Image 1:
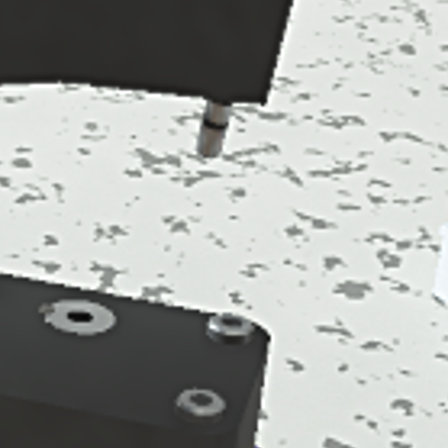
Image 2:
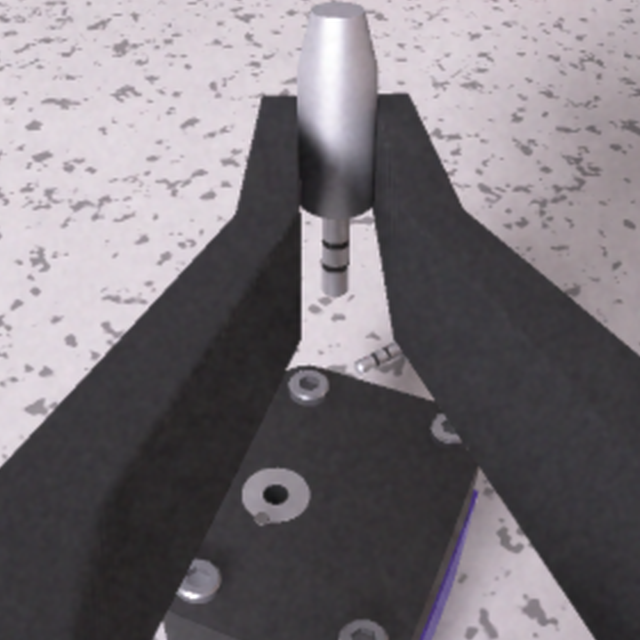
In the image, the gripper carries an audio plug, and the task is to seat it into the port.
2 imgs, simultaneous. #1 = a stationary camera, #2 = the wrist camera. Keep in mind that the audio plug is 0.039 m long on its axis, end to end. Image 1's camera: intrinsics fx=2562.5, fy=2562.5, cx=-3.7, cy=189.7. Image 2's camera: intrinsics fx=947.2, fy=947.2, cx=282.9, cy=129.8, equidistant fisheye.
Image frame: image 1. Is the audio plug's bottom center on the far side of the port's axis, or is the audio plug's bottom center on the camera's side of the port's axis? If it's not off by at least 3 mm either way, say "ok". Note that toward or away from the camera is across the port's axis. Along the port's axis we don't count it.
Camera's side
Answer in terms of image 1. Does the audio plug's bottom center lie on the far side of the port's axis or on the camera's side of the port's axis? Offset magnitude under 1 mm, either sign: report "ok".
Camera's side
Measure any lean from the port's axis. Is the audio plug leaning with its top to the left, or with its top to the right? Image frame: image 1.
Top to the right
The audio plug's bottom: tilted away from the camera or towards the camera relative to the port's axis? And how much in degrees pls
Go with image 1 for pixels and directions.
Towards, 2.8°
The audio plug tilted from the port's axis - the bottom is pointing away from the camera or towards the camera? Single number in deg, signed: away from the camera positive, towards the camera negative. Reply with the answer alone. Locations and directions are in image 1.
-2.8
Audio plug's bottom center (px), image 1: (206, 155)
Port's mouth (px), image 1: (80, 317)
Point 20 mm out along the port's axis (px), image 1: (94, 183)
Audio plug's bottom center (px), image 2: (334, 292)
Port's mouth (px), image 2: (275, 494)
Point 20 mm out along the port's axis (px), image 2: (275, 404)
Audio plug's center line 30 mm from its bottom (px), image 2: (337, 79)
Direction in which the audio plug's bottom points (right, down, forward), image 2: [0.02, 0.90, 0.44]
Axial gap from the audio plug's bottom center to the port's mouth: 2.8 cm
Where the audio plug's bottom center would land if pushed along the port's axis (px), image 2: (327, 426)
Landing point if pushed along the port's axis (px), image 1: (182, 343)
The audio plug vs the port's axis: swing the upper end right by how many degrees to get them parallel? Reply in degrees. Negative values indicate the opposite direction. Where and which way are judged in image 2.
1.3
